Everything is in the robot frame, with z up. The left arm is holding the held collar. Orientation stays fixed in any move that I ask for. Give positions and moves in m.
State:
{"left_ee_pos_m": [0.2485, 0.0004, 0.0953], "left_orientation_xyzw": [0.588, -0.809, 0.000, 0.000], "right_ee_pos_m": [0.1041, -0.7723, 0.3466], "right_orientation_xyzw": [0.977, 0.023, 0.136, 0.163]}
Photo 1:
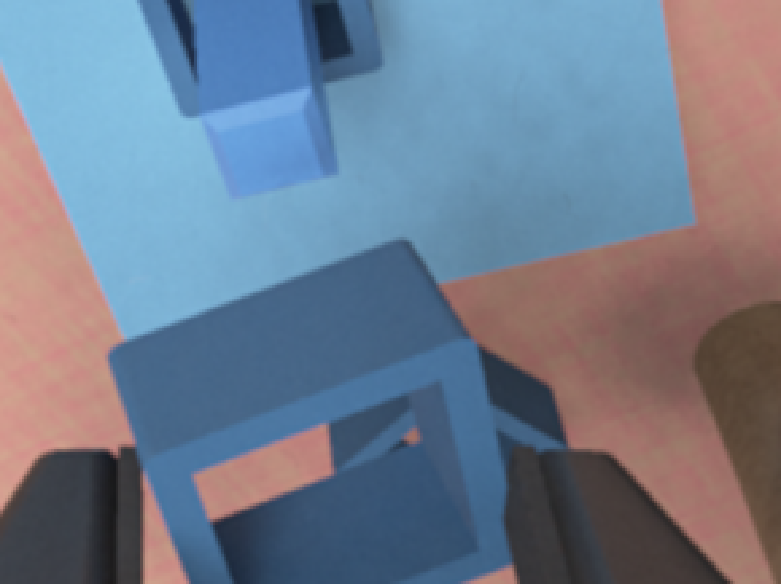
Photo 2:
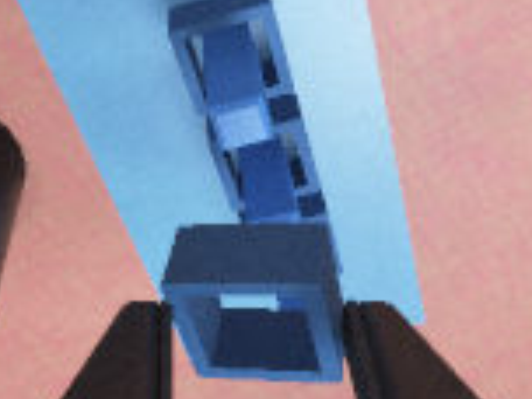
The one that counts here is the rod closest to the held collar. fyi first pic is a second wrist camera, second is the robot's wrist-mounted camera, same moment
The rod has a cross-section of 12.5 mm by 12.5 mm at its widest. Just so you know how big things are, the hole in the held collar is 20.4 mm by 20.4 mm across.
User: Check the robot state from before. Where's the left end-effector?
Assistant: [0.2485, 0.0004, 0.0953]
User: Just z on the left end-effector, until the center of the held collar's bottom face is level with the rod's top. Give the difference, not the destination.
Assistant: [0.0000, 0.0000, -0.0410]
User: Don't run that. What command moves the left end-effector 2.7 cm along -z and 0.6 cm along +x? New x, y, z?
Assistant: [0.2545, 0.0004, 0.0683]
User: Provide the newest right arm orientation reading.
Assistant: [0.977, 0.023, 0.136, 0.163]
